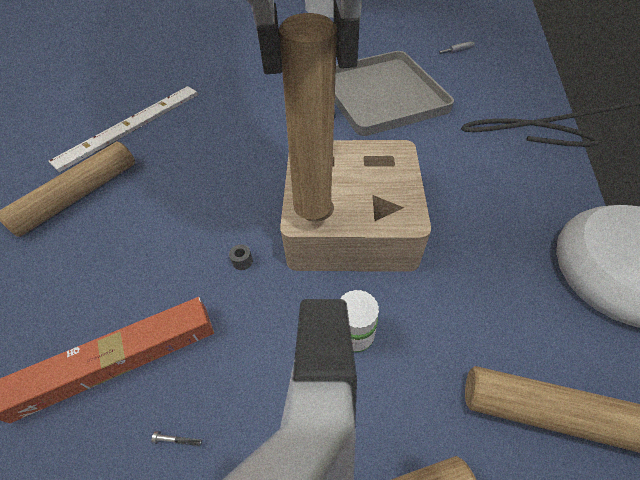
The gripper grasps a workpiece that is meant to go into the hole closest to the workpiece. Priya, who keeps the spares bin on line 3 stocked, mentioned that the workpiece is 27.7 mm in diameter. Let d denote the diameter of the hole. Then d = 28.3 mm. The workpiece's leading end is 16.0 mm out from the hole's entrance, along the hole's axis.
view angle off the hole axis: 42°
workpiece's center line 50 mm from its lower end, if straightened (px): (308, 154)
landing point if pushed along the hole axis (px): (313, 221)
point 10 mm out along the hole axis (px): (315, 199)

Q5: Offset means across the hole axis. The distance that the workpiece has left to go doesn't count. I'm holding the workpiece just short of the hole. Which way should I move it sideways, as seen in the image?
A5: Right.

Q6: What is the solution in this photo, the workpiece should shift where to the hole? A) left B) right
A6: B
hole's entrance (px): (316, 207)
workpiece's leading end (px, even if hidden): (312, 207)

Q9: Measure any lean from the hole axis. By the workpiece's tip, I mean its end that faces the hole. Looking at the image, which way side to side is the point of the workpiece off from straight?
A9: Left

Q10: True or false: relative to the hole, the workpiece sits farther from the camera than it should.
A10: False

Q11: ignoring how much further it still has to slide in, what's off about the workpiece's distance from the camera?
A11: it's too close
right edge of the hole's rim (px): (333, 206)
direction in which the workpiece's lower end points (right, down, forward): [0.00, 0.61, 0.79]
